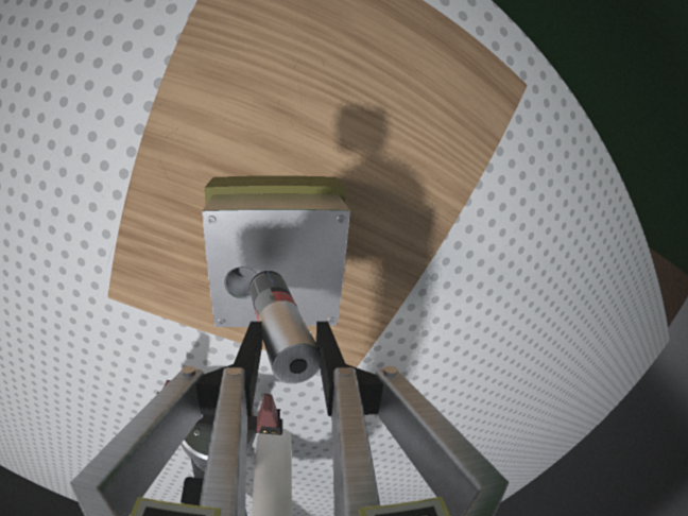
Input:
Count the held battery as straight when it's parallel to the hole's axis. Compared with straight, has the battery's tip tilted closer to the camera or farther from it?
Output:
Farther from the camera.
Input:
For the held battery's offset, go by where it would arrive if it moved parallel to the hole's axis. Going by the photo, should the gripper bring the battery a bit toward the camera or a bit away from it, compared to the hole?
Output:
A bit away from the camera, 12.1 mm.
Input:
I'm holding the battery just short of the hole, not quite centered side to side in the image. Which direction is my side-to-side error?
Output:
Rightward.
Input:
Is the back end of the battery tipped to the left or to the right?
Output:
right
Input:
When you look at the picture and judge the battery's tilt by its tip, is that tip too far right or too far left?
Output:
The tip is too far left.
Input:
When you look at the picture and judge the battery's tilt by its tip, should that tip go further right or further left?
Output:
The tip should go further right.
